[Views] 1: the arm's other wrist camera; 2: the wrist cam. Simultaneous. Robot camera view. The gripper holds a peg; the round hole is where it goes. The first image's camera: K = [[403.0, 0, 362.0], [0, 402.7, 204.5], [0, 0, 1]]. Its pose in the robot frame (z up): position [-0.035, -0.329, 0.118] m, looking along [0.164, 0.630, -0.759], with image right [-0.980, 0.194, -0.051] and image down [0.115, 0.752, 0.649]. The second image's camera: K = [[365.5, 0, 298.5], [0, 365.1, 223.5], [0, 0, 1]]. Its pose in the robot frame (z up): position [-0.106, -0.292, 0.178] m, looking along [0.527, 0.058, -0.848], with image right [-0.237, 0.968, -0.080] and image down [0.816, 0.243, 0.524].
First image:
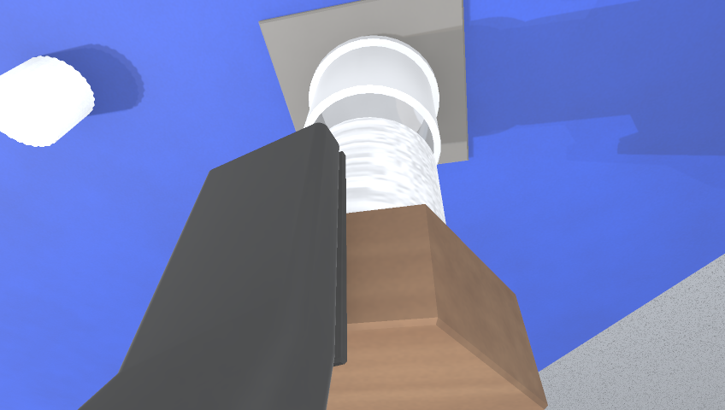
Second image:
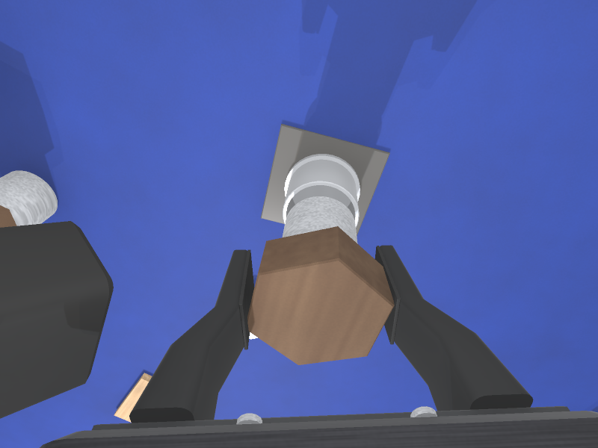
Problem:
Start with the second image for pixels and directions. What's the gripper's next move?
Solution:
It's lined up and straight, so push it straight in.
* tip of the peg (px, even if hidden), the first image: (370, 172)
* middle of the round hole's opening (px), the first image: (370, 152)
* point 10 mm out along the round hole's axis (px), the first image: (369, 175)
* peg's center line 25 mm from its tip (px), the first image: (367, 249)
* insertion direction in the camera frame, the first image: [0.05, -0.65, 0.76]
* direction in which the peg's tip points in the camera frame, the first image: [0.05, -0.66, 0.75]
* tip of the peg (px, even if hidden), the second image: (320, 225)
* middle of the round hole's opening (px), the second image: (320, 216)
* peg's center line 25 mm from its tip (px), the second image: (318, 259)
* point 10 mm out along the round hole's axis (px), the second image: (319, 227)
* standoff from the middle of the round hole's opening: 9.0 mm
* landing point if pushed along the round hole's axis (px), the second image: (320, 215)
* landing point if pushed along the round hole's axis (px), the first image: (372, 151)
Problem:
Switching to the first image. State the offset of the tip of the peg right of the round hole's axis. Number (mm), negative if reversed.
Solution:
0.4
